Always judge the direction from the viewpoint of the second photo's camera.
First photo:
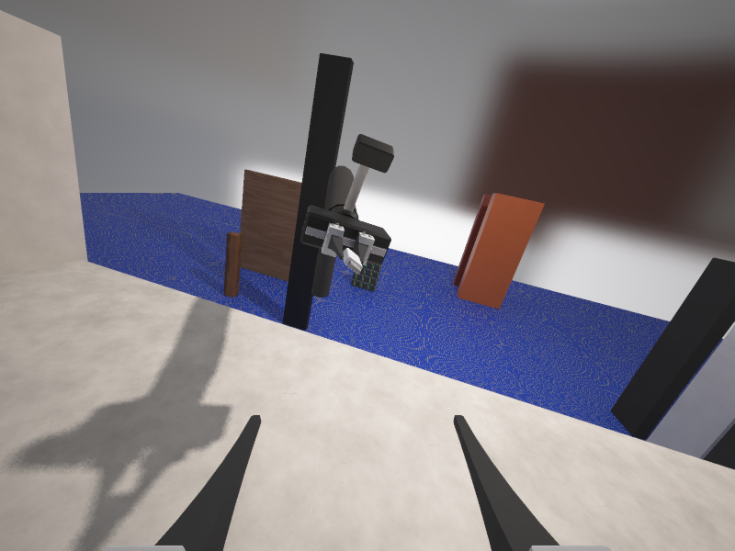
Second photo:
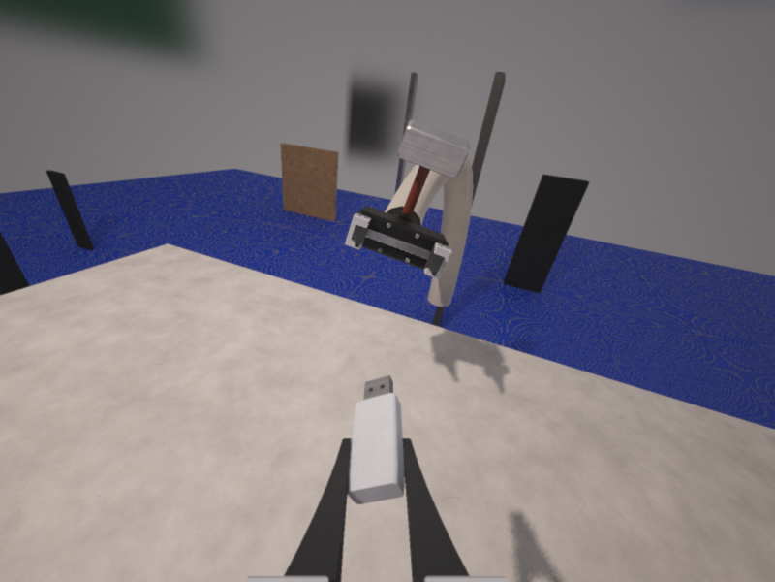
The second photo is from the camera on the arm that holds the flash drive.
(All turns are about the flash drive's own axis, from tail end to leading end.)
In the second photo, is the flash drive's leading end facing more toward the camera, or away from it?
Away
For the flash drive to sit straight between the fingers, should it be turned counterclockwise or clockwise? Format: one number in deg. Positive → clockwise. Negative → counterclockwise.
23
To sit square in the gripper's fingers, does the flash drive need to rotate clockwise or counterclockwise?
Clockwise
